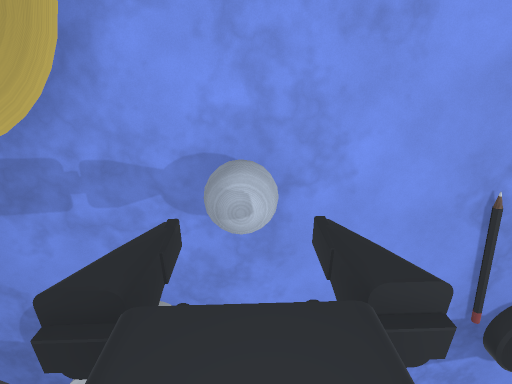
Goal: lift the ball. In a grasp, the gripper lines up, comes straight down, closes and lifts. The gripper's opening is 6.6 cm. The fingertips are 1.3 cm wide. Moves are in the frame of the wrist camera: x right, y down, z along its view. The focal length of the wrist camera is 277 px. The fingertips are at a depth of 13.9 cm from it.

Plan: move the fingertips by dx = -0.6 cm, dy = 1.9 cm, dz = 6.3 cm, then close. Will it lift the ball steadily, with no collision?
No

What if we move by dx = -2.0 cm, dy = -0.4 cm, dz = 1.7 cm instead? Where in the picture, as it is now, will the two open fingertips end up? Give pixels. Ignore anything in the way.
(154, 220) and (272, 218)

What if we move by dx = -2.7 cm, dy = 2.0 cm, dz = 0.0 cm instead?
(127, 272) and (260, 269)

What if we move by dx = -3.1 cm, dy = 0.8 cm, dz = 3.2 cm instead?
(144, 237) and (252, 235)

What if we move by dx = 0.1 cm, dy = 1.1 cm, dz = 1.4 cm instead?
(189, 248) and (308, 245)

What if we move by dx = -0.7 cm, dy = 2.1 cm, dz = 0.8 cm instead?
(171, 270) and (296, 267)

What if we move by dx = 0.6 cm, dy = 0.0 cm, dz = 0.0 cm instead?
(192, 232) and (324, 229)

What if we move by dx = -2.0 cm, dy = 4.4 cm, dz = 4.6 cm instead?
(170, 288) and (269, 285)
